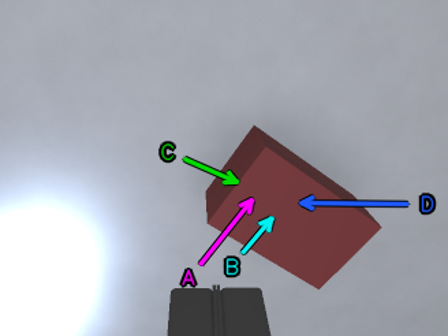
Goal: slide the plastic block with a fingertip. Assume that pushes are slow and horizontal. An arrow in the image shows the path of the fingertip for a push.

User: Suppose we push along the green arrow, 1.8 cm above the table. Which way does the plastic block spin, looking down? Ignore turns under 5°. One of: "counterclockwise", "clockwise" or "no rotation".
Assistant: no rotation
